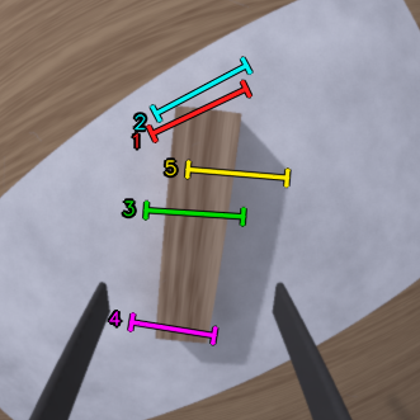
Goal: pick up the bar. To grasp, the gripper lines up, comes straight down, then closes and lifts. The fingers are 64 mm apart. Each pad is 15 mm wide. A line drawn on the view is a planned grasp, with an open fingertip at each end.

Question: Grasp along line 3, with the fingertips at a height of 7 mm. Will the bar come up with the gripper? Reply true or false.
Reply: true
